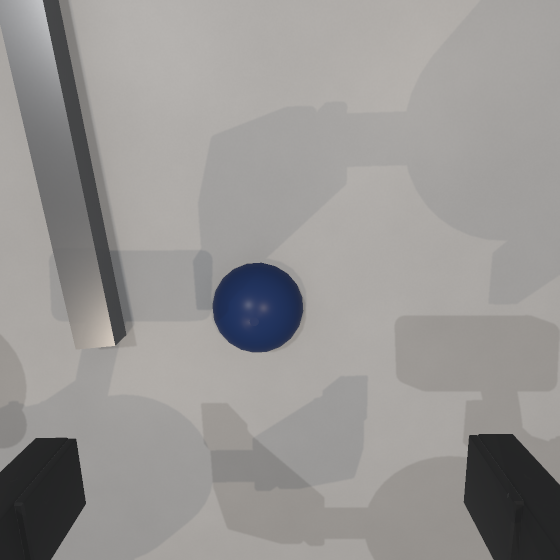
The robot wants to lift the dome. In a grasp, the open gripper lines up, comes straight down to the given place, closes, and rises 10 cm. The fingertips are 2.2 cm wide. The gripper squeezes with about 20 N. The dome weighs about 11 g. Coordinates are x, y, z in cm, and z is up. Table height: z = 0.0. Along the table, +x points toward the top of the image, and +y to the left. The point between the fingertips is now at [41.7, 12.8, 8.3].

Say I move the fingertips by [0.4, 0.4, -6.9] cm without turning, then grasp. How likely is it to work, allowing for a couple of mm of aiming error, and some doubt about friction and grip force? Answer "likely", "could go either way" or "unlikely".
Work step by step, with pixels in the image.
Open fingertips: [144, 358] and [395, 354]
Their height above the table: 1.4 cm
Way in: clear.
The fingers overlap it by 0.5 cm from their tips.
They meet a corner or a slope.
That's too steep for friction to hold.
Answer: unlikely

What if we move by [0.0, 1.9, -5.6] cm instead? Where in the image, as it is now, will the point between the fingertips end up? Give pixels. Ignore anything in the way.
[231, 379]

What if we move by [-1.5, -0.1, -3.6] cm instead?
[279, 442]

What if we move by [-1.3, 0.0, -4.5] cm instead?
[276, 424]
